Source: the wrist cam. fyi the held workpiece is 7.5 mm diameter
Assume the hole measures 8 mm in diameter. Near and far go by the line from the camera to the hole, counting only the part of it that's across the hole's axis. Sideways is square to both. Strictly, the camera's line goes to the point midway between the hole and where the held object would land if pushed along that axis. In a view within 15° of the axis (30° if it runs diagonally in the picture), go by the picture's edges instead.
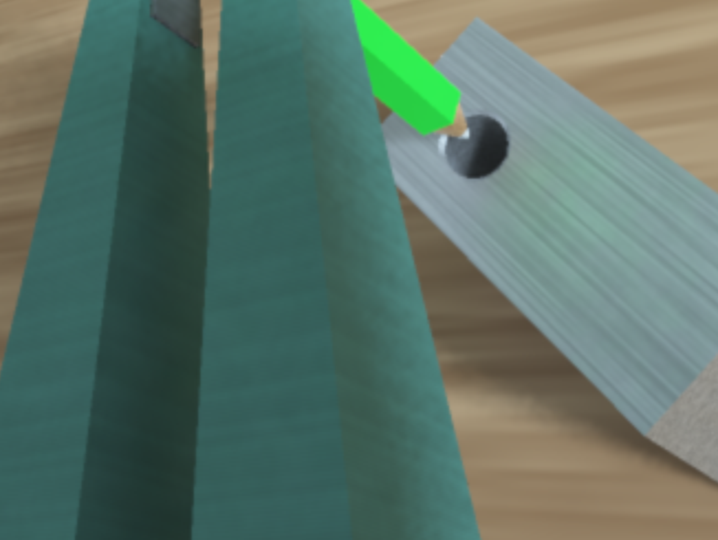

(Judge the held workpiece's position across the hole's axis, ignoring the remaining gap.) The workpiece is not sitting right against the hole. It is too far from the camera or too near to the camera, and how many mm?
Too far from the camera, by 0.6 mm.
